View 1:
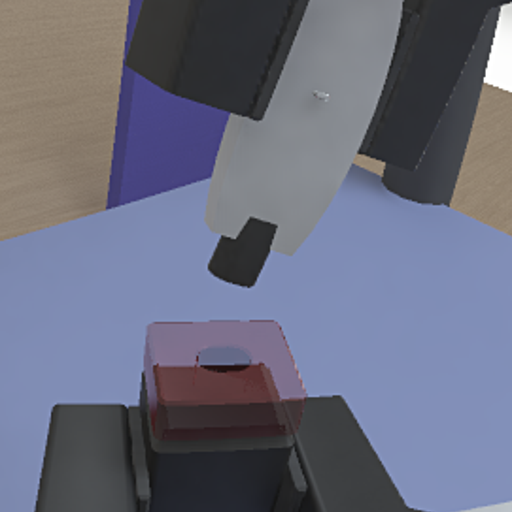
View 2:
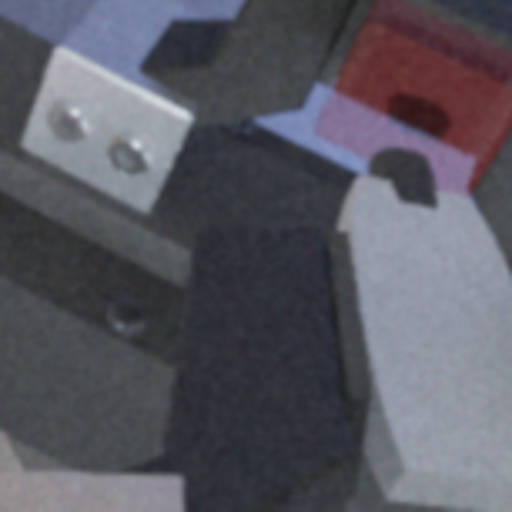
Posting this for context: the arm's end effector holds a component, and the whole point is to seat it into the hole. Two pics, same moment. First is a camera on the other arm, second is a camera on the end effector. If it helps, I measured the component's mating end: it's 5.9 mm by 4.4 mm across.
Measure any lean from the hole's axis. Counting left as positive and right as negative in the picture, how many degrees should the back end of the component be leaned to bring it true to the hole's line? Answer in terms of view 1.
15.9°

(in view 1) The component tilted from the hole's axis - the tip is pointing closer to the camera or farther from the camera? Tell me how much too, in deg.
13.5° closer

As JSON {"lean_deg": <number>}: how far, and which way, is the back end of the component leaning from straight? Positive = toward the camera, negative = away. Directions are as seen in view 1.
{"lean_deg": -13.5}

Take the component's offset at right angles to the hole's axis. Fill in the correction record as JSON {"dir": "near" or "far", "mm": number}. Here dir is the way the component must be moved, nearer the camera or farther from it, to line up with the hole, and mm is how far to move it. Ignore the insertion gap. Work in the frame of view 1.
{"dir": "near", "mm": 2.0}

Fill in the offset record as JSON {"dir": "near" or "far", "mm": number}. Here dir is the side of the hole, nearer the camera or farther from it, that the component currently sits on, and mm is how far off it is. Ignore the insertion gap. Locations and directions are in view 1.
{"dir": "far", "mm": 2.0}

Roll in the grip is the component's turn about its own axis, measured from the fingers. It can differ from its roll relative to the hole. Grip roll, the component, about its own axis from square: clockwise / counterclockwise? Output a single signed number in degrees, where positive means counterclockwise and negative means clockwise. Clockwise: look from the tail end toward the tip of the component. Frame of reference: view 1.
-15.6
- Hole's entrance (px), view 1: (224, 357)
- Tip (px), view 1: (230, 276)
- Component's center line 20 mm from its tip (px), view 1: (302, 112)
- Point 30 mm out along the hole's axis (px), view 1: (258, 117)
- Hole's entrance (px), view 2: (416, 118)
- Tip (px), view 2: (399, 166)
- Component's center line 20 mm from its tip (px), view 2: (431, 322)
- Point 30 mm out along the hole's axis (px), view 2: (330, 336)
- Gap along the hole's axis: 10.0 mm
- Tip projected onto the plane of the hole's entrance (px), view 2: (423, 102)
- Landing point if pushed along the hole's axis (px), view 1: (219, 346)

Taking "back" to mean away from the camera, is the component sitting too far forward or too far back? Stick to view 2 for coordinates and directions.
too far forward

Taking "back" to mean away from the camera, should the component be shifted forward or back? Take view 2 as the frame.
back
